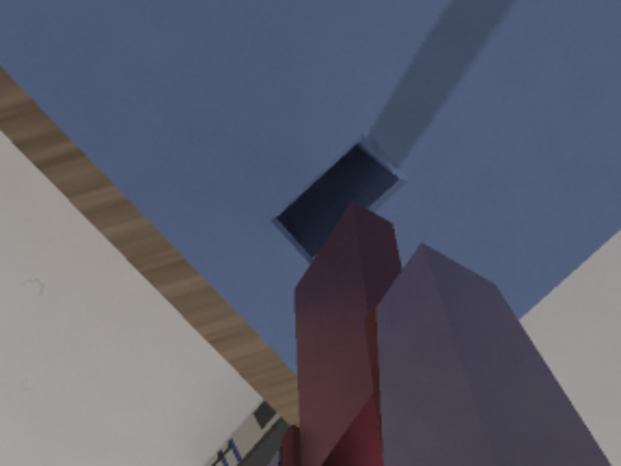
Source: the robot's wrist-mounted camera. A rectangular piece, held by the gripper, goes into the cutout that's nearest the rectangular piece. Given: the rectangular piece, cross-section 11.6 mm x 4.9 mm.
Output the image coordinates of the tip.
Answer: [342, 256]
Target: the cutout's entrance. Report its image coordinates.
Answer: [339, 199]
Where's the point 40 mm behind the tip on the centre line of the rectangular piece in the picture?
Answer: [365, 448]
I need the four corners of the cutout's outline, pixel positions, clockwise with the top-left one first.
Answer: [276, 219], [365, 138], [401, 180], [313, 260]
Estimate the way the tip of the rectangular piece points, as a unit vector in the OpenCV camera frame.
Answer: [0.00, -0.47, 0.88]
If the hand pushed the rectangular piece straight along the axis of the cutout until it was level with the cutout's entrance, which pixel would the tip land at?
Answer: [314, 226]
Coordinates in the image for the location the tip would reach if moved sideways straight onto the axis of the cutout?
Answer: [370, 228]
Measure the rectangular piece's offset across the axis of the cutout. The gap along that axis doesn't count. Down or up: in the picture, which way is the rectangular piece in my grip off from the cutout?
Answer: down
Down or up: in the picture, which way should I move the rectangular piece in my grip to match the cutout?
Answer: up
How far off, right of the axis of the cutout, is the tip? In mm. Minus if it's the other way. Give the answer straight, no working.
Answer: -3
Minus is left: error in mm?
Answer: -3 mm
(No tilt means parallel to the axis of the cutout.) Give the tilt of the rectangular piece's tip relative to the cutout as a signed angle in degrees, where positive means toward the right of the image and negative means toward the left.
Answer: +12°
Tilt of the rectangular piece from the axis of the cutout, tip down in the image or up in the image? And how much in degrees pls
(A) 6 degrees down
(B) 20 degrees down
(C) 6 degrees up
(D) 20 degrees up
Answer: C
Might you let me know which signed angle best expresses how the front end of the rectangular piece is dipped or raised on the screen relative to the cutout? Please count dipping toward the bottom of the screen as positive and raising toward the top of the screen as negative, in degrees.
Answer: -6°
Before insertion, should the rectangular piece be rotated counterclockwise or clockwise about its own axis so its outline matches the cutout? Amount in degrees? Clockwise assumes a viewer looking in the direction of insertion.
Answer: clockwise, 19 degrees
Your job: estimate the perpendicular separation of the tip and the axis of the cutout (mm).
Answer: 4 mm
